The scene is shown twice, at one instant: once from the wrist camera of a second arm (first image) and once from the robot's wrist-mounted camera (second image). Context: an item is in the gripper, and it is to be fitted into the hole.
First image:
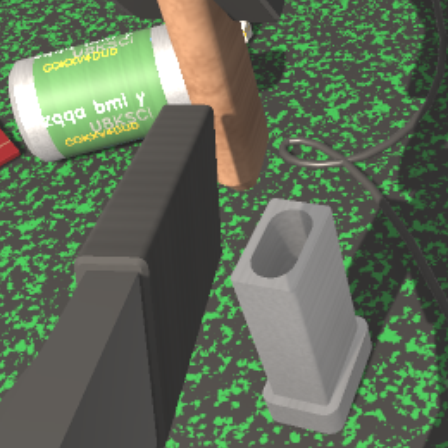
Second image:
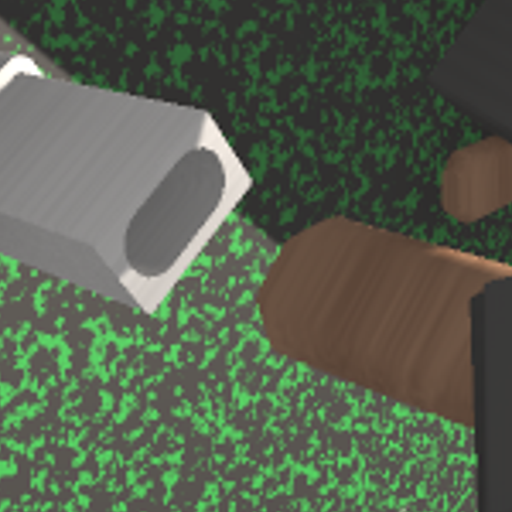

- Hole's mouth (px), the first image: (282, 242)
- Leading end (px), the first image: (247, 171)
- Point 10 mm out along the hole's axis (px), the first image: (270, 203)
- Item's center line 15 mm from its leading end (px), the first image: (226, 100)
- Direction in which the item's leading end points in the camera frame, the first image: [0.14, 0.72, 0.68]
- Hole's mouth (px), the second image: (176, 211)
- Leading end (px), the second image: (283, 276)
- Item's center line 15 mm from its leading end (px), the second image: (397, 315)
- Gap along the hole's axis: 15.3 mm
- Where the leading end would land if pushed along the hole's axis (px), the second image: (183, 244)
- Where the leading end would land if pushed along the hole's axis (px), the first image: (266, 232)
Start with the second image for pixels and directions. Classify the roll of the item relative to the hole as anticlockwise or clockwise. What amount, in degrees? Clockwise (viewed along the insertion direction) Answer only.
10 deg anticlockwise
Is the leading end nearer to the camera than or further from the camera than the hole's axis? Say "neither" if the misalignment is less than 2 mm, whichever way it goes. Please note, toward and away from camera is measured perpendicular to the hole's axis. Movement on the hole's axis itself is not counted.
Further
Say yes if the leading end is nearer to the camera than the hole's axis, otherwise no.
No
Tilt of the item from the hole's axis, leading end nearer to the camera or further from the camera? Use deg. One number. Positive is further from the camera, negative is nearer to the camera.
1
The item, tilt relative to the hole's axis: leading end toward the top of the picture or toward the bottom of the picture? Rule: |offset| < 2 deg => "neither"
neither
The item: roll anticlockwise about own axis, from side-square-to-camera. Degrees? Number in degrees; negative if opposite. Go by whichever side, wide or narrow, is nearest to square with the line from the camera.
-16
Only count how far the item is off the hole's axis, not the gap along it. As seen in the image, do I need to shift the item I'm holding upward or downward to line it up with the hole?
upward
